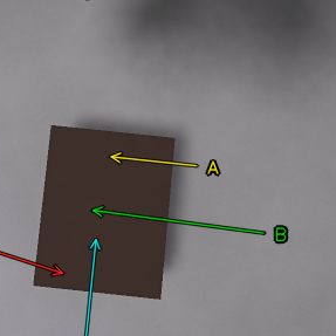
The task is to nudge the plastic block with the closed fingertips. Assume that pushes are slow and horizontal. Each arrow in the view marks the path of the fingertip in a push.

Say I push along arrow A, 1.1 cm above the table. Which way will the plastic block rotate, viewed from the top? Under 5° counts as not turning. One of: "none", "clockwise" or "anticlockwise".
anticlockwise
